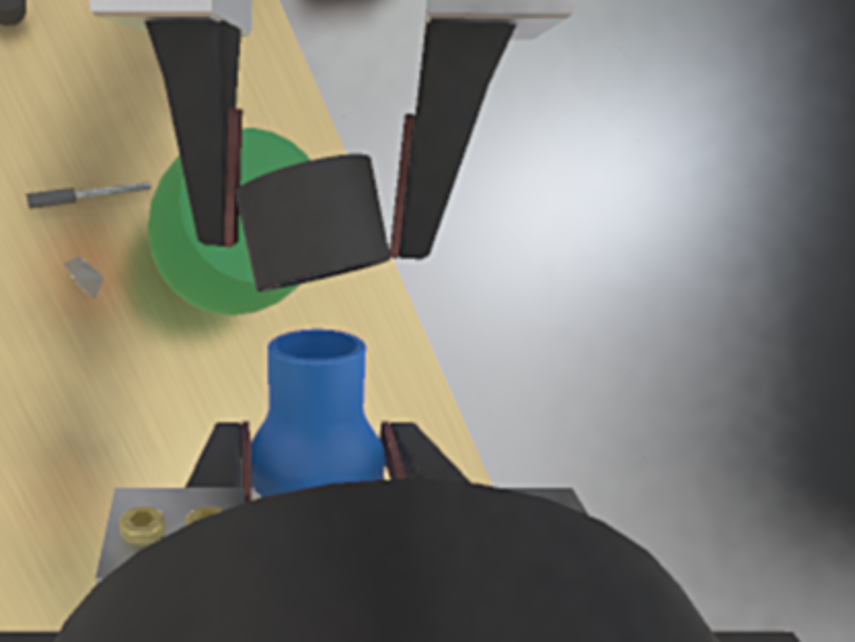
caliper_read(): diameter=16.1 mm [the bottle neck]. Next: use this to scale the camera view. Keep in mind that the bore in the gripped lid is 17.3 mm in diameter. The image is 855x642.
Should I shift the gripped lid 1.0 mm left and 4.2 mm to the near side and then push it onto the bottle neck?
Not yet. Swing the gripped lid's tail end 12 degrees right and 18 degrees to the near side, pivoting on its leading end. Then make that move, and push it straight on.
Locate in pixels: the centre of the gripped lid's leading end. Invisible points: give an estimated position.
(322, 276)
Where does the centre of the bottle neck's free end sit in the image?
(316, 344)
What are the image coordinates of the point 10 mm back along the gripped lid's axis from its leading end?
(310, 214)
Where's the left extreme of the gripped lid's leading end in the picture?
(256, 292)
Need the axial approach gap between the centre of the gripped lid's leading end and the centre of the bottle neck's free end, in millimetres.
10.0
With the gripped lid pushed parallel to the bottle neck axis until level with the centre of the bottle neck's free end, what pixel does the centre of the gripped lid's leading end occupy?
(322, 335)
